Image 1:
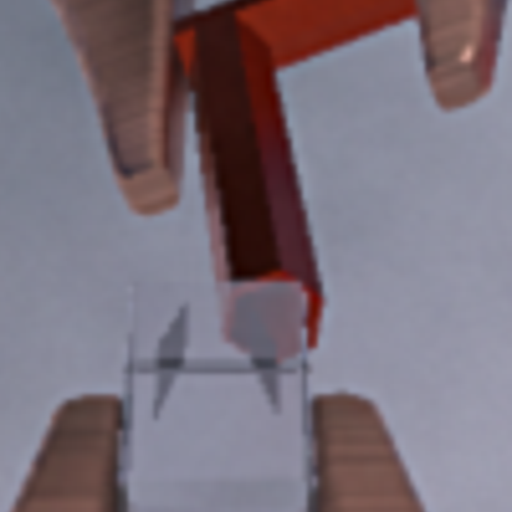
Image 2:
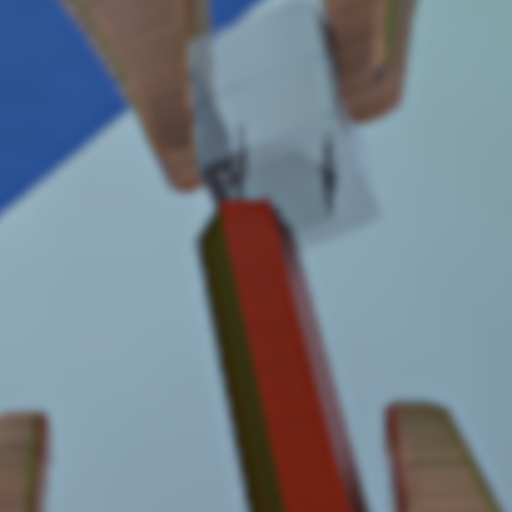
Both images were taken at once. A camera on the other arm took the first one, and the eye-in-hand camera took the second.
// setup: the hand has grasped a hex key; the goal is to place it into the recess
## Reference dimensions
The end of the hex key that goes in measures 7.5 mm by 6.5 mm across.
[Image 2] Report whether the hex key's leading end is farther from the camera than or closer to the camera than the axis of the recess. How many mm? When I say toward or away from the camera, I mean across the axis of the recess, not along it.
farther, 1.2 mm

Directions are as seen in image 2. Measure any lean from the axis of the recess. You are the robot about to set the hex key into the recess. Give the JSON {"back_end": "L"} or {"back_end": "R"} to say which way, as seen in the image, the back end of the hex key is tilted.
{"back_end": "R"}

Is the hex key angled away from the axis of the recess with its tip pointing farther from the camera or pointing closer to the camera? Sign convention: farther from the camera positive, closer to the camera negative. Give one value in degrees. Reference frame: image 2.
-1

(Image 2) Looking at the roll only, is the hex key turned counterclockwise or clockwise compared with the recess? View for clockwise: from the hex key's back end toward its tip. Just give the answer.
clockwise

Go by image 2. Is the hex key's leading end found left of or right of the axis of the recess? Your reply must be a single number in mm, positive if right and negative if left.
-3.7

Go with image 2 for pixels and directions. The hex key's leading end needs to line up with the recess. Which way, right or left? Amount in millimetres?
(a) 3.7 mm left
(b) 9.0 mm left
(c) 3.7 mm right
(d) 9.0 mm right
c
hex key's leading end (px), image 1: (274, 322)
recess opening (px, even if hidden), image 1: (216, 346)
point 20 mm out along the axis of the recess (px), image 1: (216, 203)
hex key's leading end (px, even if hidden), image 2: (244, 234)
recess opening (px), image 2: (288, 194)
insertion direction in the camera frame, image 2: [-0.06, -0.40, 0.92]
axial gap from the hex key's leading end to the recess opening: 3.2 mm
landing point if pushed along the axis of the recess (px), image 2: (242, 214)
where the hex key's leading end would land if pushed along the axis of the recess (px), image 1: (275, 347)
